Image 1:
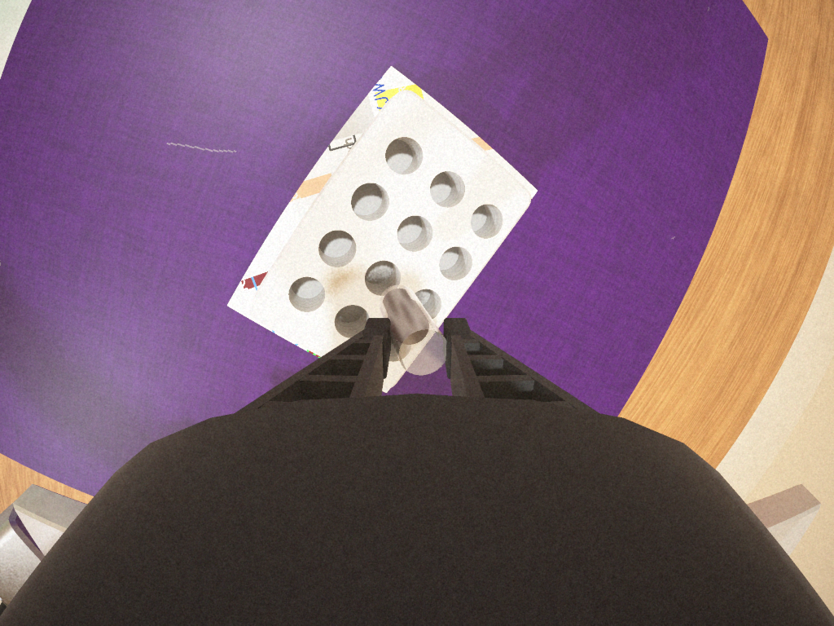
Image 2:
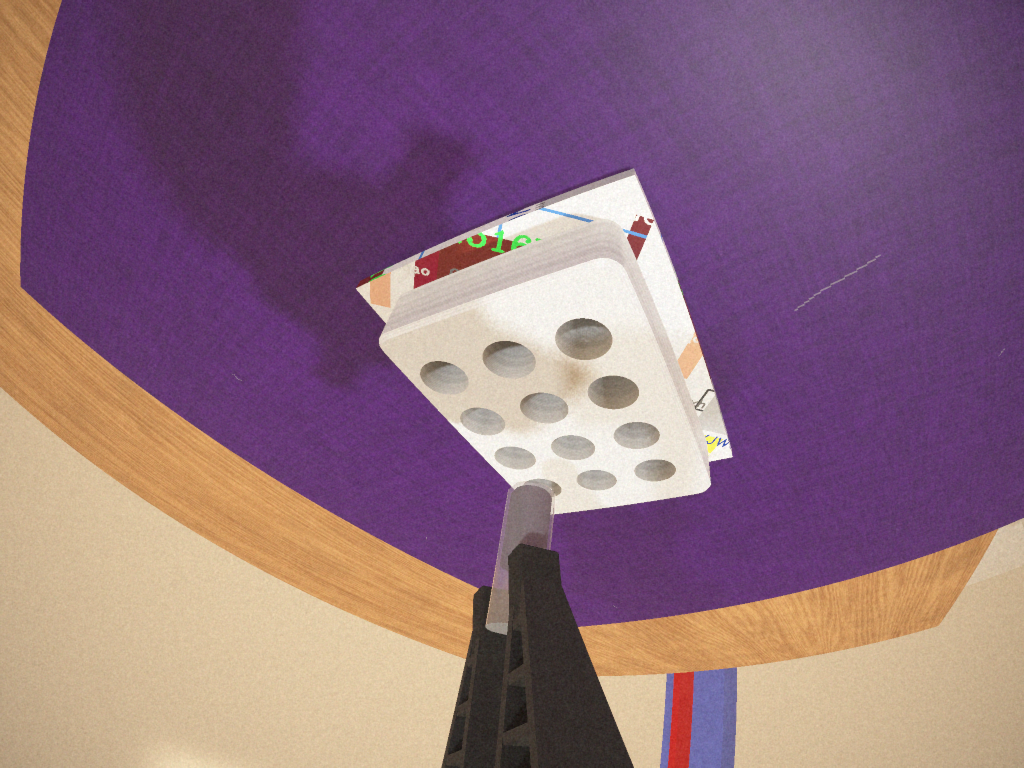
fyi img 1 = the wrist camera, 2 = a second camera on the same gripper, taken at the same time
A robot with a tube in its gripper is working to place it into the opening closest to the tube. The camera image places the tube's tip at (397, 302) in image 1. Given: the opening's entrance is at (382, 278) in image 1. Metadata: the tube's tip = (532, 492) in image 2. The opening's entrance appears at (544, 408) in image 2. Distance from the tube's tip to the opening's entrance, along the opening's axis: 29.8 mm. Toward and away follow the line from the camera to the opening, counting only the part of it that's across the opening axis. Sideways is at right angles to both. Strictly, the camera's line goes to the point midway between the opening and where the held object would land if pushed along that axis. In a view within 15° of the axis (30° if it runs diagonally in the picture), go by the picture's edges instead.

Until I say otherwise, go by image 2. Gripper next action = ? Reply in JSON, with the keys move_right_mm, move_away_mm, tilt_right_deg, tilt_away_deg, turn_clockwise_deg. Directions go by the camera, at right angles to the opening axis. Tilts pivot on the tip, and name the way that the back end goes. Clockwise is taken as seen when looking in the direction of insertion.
{"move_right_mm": 0.1, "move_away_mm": -0.1, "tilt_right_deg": -1, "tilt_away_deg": 1, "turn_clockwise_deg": 0}
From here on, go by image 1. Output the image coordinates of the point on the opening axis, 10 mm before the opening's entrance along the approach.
(387, 285)
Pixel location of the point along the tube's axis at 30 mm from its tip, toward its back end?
(416, 337)
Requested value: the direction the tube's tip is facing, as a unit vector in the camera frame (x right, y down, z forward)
[-0.22, -0.36, 0.91]
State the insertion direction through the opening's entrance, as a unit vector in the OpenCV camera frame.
[-0.25, -0.36, 0.90]
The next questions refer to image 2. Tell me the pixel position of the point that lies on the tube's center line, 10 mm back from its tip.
(527, 524)
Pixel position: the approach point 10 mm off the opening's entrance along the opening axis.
(540, 434)
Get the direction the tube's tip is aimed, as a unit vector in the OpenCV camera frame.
[0.13, -0.73, 0.67]
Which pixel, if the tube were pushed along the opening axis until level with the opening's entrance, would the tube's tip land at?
(543, 408)
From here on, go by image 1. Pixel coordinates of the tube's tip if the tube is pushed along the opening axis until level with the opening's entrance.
(383, 278)
